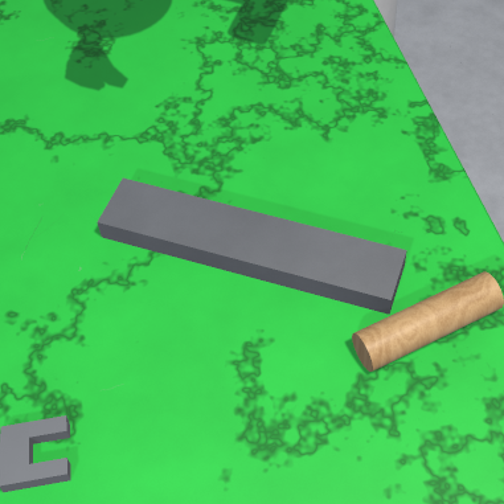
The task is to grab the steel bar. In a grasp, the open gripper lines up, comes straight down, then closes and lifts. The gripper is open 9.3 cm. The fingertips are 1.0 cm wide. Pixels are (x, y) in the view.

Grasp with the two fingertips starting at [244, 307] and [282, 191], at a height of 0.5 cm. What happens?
It's held firmly, and lifts cleanly.
